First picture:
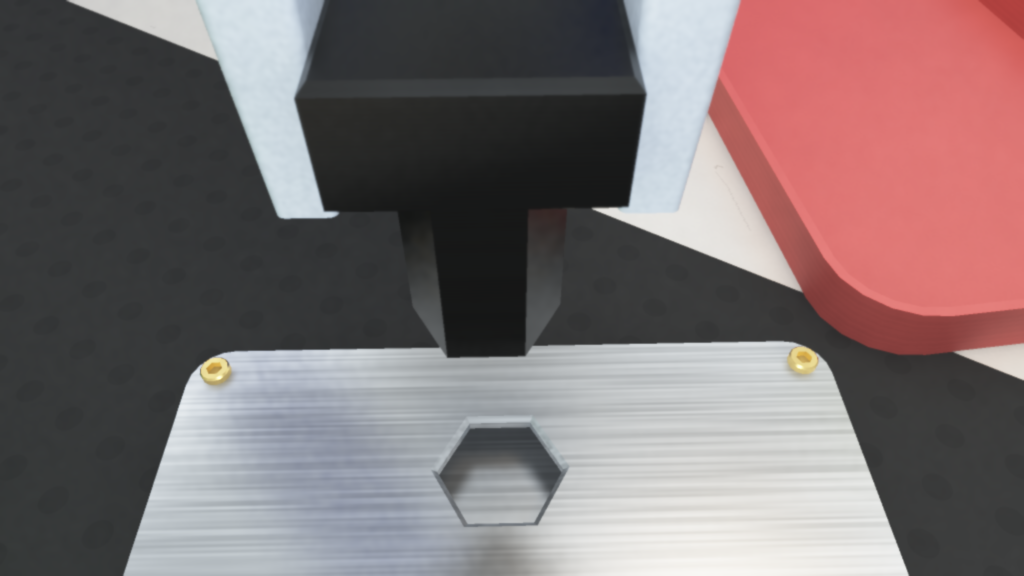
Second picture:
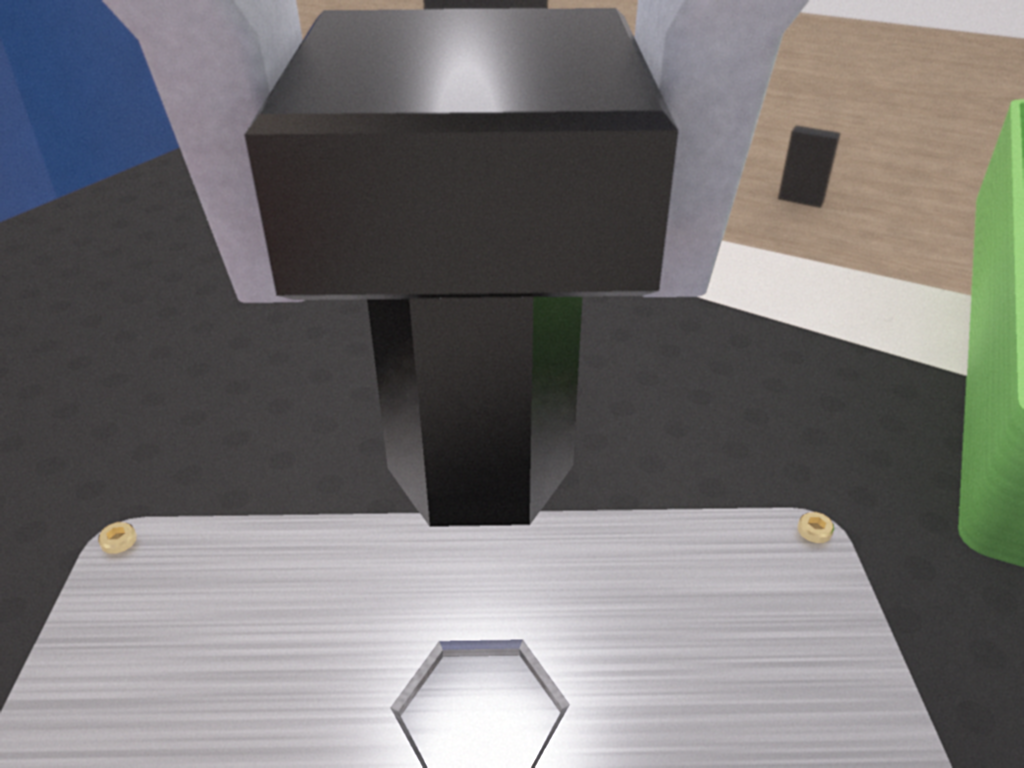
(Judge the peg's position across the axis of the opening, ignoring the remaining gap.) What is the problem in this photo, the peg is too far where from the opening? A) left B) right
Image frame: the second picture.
B
